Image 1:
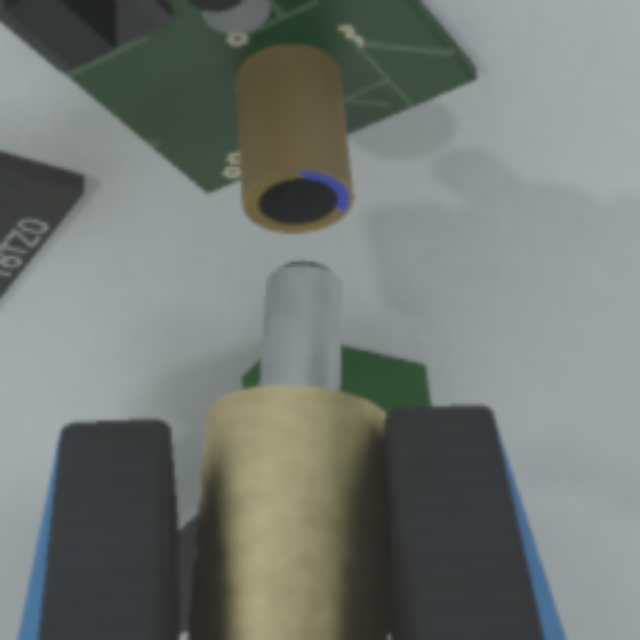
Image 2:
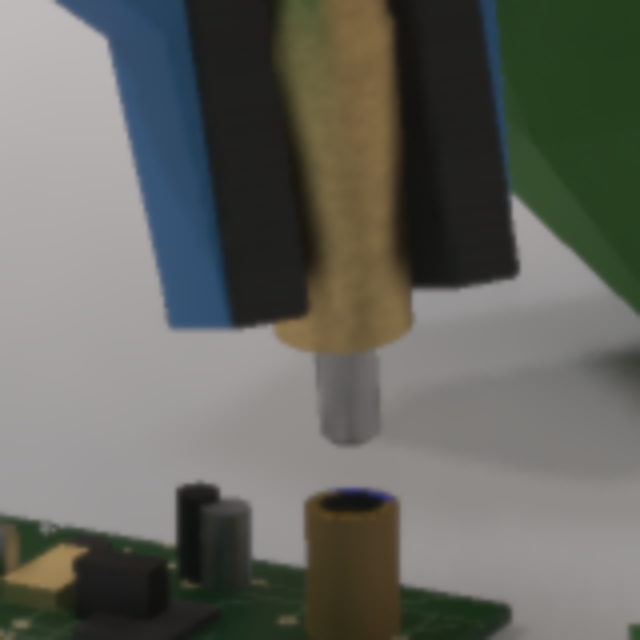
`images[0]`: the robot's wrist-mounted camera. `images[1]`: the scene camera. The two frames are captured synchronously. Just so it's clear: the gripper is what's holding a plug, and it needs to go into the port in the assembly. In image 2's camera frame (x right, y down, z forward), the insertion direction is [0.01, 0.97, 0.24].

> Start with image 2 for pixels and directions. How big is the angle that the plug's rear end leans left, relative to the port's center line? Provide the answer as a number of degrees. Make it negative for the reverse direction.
3.0

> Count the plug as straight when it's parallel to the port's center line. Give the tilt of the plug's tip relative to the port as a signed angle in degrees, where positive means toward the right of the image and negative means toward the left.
+3.0°

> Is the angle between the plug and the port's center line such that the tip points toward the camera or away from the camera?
Away
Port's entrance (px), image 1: (298, 201)
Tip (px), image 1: (304, 273)
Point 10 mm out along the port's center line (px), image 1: (307, 320)
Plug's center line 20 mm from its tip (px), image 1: (291, 561)
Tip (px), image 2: (351, 437)
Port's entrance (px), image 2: (351, 503)
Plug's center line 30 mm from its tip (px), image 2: (328, 123)
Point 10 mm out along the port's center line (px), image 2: (350, 396)
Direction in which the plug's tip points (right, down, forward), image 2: [0.06, 0.93, 0.37]
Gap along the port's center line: 6 mm
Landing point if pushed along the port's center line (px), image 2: (352, 503)
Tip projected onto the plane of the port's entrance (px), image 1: (299, 201)
